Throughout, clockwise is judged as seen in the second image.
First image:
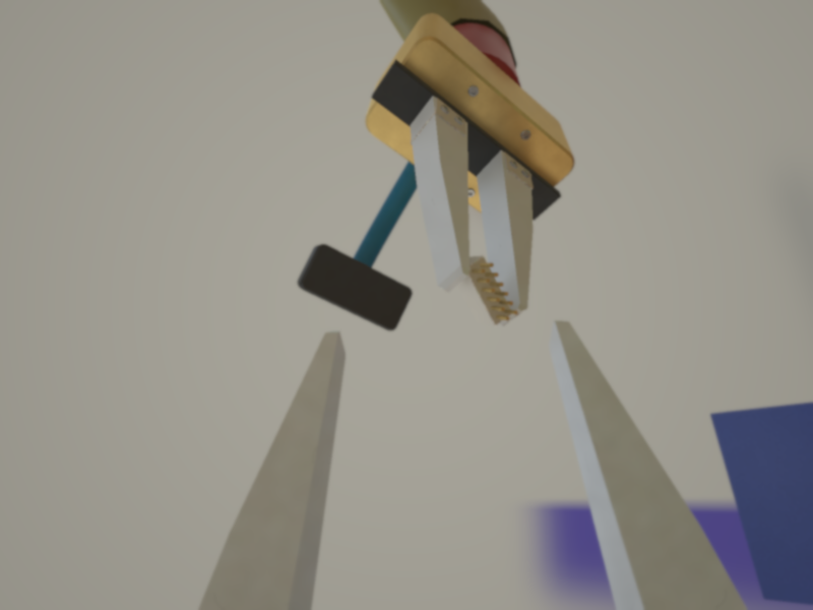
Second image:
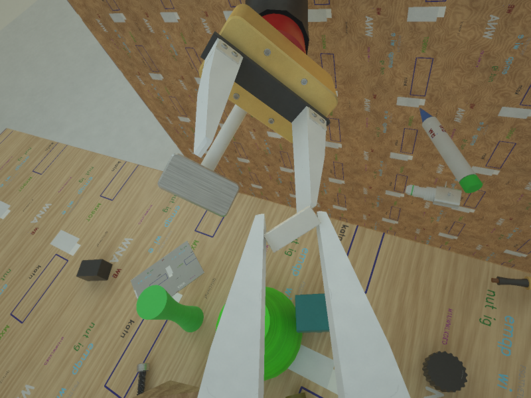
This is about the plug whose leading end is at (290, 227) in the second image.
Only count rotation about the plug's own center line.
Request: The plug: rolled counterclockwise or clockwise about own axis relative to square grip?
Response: Counterclockwise
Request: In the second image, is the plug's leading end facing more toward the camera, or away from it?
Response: Away
